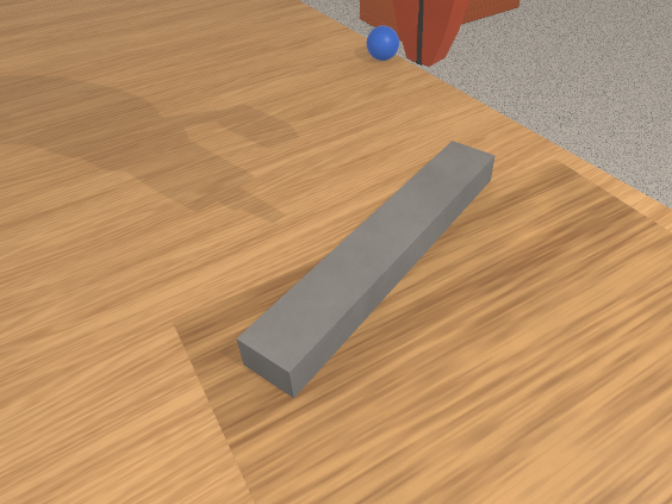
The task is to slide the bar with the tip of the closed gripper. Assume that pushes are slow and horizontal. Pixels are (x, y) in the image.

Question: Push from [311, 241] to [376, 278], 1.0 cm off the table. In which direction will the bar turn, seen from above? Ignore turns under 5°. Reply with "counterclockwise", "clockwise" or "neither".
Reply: counterclockwise
